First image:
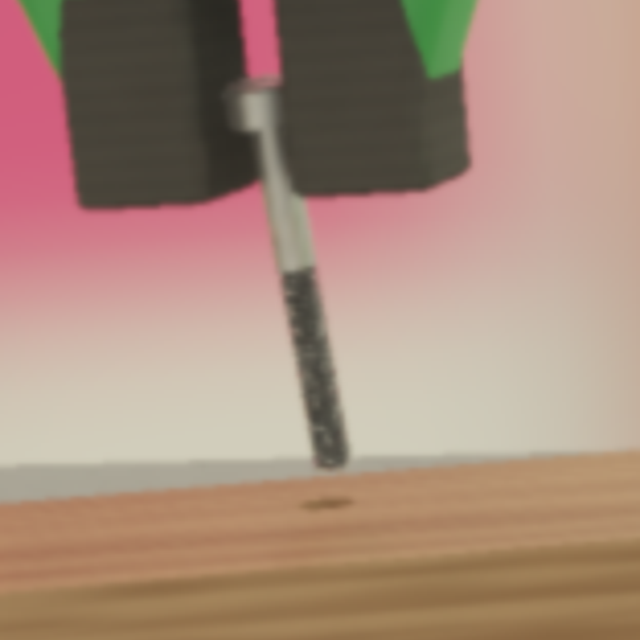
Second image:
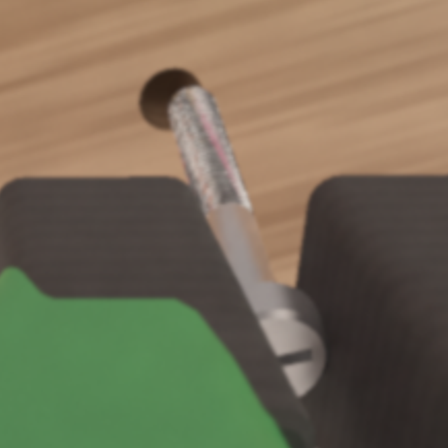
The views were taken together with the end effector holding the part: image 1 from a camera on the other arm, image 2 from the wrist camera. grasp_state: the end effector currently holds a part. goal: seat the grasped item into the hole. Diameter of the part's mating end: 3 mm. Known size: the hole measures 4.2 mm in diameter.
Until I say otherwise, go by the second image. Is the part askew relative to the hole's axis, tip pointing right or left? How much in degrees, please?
2° right
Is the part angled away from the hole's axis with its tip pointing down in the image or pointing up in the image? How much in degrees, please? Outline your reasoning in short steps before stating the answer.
Tip at (192, 107)
20 mm back along its center line: (244, 277)
If it were straight, that would be at (268, 227)
The difference has a component of 52.2 px down in the image
At about 18.33 px/mm, that's 52.2 / 18.33 = 2.8 mm
Its tail end leans asin(2.8 / 20) = 8° that way, so its tip points up in the image
So: 8° up
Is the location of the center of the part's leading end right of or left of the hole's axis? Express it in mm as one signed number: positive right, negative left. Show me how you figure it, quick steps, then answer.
Tip at (192, 107), hole at (171, 99)
Gap along the axis ≈ 2.7 mm
Pushed straight in, it lands at (184, 95)
Its miss has a component of 12.5 px right
Scale that way ≈ 15.47 px/mm
Offset = 12.5 / 15.47 = 0.8 mm
So: +0.8
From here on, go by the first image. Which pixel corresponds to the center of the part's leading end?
(333, 465)
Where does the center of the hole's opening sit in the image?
(325, 504)
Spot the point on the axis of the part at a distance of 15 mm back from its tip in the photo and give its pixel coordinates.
(295, 261)
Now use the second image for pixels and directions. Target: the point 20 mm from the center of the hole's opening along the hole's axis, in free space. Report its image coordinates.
(239, 213)
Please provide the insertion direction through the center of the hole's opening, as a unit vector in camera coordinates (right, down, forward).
[-0.01, -0.48, 0.88]
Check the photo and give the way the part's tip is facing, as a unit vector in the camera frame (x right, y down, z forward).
[0.03, -0.60, 0.80]
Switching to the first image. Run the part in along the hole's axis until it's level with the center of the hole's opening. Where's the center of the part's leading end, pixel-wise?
(337, 502)
